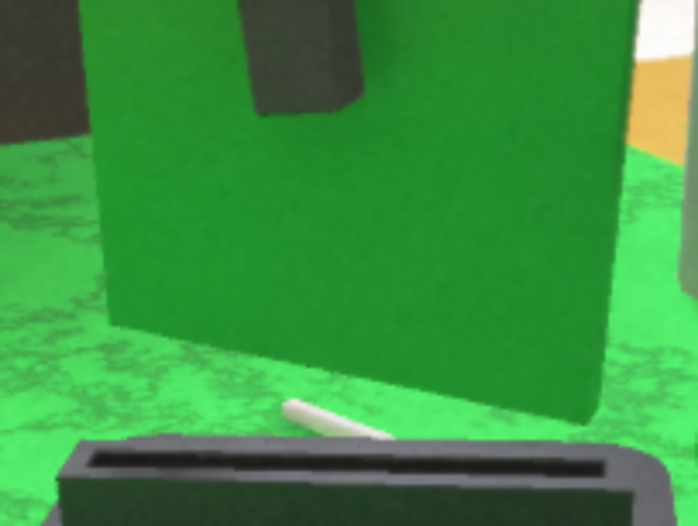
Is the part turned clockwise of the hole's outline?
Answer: Yes.
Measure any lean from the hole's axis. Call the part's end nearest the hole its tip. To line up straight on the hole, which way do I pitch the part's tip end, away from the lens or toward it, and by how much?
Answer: Toward the lens, 6°
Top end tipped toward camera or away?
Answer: toward
